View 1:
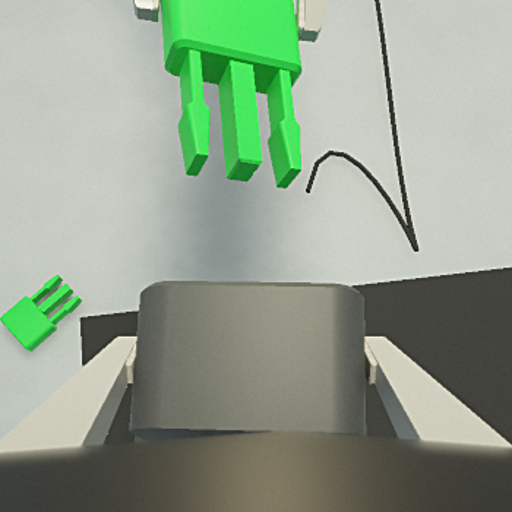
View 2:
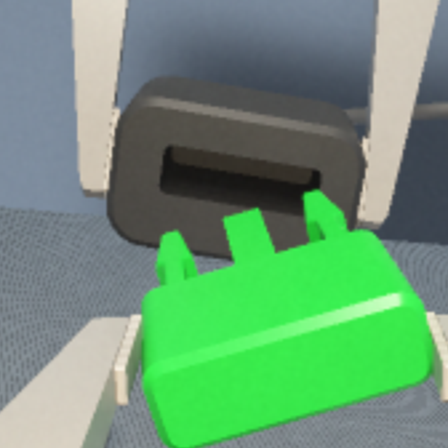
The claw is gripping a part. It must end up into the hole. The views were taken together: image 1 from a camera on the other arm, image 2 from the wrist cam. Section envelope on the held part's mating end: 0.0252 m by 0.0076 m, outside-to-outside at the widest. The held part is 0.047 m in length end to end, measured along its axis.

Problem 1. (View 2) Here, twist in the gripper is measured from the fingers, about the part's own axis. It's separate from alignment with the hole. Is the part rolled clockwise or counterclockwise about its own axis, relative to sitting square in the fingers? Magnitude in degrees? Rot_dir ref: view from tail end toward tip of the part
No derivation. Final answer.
Counterclockwise, 14°
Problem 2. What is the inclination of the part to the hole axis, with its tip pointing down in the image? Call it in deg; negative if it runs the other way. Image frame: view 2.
-1
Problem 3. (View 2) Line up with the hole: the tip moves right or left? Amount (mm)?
Left, 1.7 mm
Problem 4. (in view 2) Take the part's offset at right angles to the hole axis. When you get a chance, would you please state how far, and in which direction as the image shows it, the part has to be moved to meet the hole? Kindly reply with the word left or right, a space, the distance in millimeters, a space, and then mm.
left 1.7 mm
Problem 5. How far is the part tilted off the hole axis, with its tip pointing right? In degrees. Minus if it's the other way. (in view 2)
-7
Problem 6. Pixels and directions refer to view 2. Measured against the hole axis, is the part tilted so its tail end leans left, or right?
Right
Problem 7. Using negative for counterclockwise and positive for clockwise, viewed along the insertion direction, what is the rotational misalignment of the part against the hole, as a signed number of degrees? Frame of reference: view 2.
-24°
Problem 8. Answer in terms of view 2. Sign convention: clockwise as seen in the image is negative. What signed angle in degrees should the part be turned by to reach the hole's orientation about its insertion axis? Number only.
-24
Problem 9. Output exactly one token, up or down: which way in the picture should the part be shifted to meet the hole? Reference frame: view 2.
up
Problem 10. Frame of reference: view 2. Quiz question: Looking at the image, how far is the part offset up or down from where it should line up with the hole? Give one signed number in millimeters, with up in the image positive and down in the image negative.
-1.4 mm
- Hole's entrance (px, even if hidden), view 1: (249, 300)
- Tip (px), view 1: (244, 172)
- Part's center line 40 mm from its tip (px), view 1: (229, 11)
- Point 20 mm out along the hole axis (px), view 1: (252, 205)
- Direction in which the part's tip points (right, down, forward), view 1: [0.08, 0.96, -0.25]
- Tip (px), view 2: (247, 237)
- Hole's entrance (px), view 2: (240, 181)
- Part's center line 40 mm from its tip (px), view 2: (283, 350)
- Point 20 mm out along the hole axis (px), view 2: (236, 213)
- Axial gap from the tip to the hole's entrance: 28.0 mm
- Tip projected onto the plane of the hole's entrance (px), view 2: (251, 190)
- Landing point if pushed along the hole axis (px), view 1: (239, 302)
